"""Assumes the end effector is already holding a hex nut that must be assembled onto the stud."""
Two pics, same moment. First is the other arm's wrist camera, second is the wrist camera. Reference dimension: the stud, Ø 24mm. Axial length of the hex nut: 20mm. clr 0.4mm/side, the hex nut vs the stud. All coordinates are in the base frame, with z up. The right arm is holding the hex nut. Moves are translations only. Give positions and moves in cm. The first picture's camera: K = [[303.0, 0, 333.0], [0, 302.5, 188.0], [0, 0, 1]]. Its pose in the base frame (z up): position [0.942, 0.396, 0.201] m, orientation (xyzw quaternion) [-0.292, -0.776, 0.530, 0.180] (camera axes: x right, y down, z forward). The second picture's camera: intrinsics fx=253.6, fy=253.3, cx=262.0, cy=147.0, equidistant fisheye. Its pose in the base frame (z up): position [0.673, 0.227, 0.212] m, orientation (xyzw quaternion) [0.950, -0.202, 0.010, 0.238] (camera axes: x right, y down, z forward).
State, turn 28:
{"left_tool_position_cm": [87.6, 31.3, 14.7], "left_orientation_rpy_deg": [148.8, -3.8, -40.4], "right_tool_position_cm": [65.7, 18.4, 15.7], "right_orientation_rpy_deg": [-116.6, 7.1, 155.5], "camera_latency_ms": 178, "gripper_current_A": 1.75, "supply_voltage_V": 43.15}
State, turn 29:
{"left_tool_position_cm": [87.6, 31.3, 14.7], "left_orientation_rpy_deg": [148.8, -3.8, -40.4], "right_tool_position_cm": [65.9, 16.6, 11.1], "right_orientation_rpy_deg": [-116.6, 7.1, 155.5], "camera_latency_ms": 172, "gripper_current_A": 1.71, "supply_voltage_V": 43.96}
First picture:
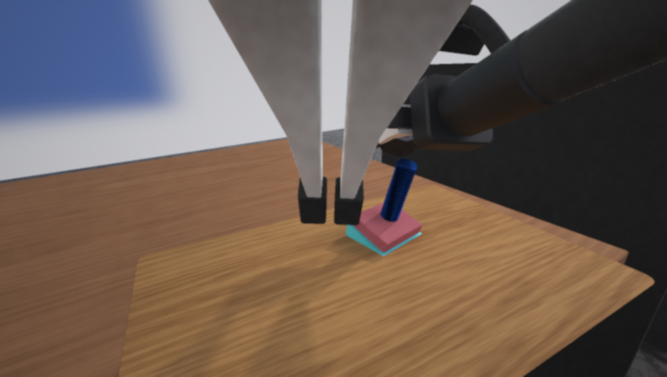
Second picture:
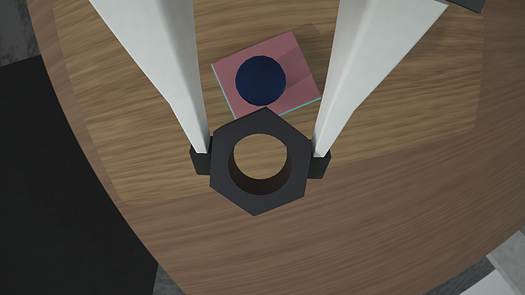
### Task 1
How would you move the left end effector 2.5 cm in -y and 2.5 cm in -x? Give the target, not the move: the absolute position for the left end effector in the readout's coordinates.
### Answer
[85.1, 28.8, 14.7]
